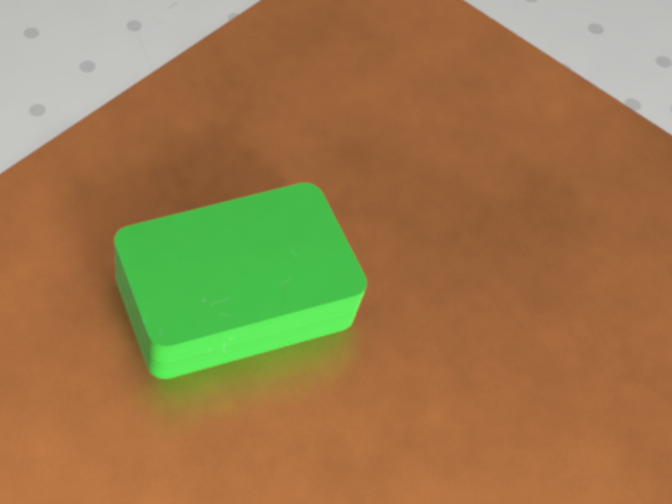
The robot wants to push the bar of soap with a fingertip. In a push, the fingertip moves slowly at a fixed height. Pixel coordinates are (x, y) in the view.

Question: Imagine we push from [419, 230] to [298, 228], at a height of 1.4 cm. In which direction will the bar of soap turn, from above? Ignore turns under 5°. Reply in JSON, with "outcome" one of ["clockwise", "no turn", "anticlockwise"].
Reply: {"outcome": "anticlockwise"}

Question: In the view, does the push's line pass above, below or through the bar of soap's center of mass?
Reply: Above it

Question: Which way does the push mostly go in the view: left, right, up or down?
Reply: left
